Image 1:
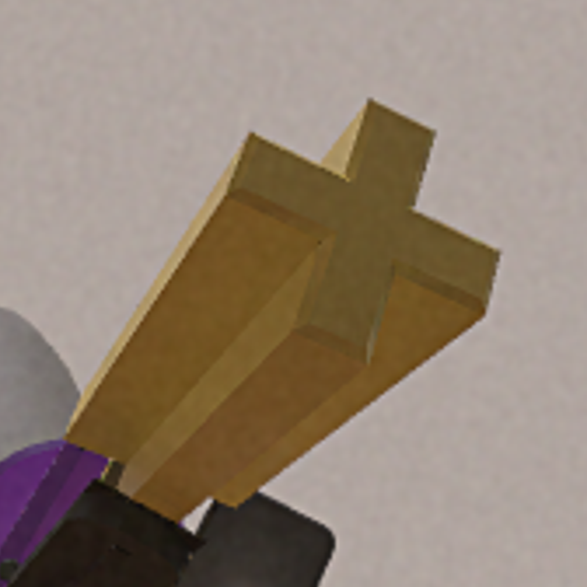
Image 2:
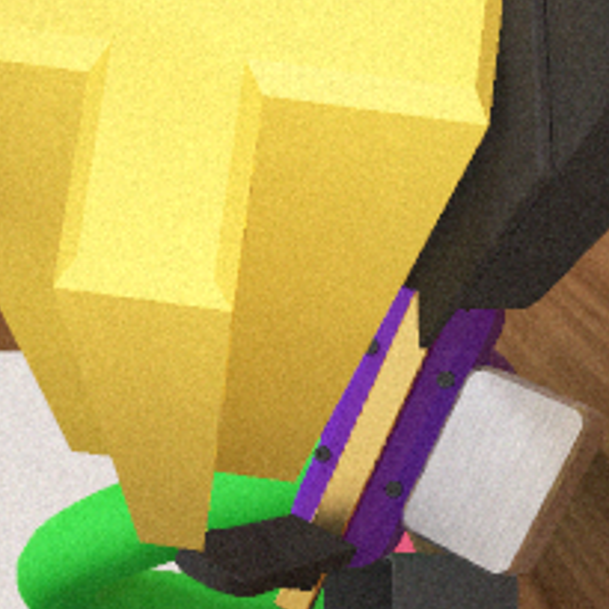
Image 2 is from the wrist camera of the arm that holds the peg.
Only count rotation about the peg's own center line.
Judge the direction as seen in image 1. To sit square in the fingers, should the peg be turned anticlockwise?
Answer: no
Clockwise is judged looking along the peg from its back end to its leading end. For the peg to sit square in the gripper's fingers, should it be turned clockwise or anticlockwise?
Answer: anticlockwise
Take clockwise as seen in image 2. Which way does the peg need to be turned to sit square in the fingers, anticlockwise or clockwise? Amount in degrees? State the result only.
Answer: anticlockwise, 8°
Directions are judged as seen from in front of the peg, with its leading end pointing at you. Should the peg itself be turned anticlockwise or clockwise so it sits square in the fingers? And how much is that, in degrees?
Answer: clockwise, 8°
